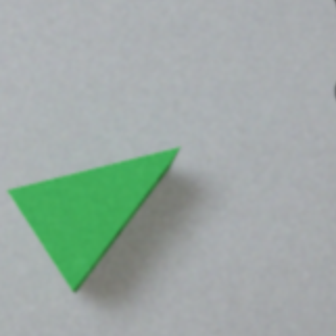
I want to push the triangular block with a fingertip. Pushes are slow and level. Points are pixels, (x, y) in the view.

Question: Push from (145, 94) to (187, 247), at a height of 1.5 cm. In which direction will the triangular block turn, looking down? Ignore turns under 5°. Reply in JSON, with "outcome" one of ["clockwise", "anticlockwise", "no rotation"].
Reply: {"outcome": "clockwise"}
